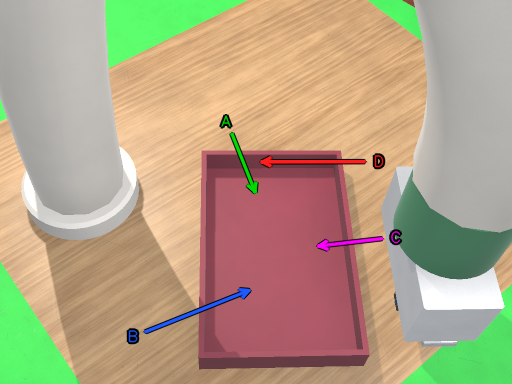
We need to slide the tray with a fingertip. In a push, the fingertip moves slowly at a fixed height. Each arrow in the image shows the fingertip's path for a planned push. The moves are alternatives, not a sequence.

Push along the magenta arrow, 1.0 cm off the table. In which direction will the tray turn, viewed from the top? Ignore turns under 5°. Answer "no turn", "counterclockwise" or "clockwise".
no turn

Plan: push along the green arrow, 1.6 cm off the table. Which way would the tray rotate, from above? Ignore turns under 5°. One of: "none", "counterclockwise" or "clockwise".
none
